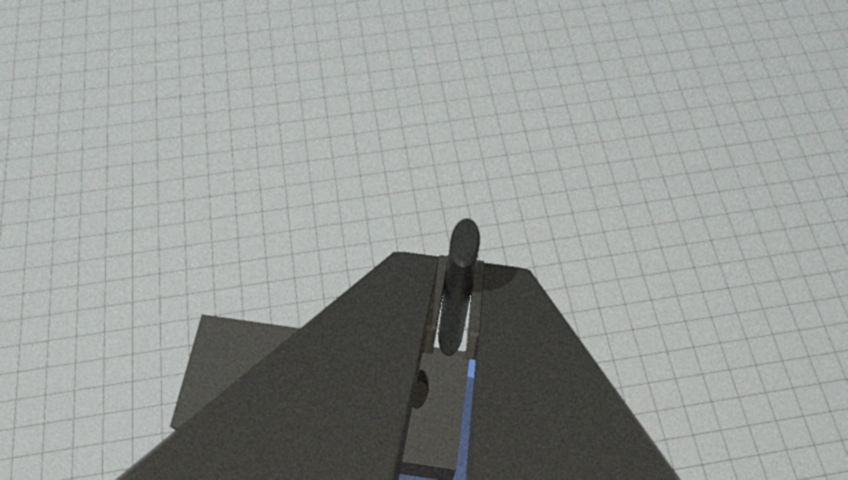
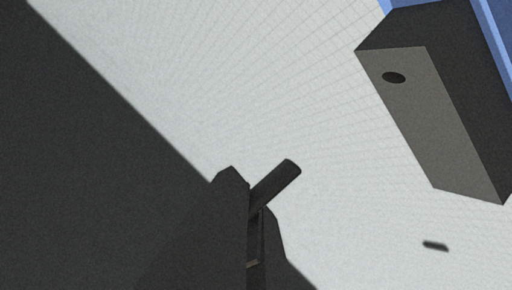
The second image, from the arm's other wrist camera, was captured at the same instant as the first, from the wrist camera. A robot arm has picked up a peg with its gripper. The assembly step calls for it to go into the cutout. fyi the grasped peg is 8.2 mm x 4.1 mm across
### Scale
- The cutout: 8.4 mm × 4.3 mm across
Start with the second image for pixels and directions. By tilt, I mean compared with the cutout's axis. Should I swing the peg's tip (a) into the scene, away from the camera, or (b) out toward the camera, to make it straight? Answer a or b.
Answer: a

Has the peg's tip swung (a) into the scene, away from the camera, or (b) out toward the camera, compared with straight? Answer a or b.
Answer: b

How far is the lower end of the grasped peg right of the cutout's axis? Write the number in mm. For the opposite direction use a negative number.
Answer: -4.5

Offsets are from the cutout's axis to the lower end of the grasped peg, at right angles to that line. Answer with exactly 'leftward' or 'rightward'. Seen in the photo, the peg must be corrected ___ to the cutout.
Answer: rightward

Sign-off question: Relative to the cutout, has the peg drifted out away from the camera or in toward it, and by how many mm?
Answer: In toward the camera, 2.7 mm

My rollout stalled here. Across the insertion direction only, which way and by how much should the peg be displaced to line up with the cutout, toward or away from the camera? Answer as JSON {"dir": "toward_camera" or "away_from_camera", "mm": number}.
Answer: {"dir": "away_from_camera", "mm": 2.7}

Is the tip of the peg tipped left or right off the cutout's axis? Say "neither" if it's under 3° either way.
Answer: right

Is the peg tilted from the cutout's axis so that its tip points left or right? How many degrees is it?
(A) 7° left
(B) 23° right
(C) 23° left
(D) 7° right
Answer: D

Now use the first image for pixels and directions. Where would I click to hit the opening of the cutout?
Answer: [418, 388]

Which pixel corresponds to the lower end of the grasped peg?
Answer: [450, 335]

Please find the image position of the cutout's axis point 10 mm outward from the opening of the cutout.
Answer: [418, 376]

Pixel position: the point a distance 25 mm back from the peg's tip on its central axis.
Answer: [464, 246]

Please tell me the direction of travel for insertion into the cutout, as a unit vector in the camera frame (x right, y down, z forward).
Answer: [-0.01, 0.42, 0.91]

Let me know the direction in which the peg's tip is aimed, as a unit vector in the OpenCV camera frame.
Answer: [-0.05, 0.58, 0.81]

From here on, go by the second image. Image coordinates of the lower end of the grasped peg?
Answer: [294, 164]

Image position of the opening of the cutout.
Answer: [393, 77]

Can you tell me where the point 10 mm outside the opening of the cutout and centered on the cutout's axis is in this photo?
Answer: [372, 102]

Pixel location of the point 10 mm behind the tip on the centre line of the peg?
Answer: [264, 191]

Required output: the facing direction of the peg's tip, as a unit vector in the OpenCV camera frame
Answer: [0.75, -0.65, 0.12]

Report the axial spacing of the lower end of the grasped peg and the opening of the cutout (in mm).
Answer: 38.9 mm

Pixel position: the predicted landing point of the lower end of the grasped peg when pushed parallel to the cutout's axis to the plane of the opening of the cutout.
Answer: [384, 63]

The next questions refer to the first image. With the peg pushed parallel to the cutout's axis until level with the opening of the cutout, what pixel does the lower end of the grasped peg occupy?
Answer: [443, 391]

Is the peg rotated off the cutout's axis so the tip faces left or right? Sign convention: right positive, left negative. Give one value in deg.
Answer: -2

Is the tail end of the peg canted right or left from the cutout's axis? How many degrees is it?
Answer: right, 2°
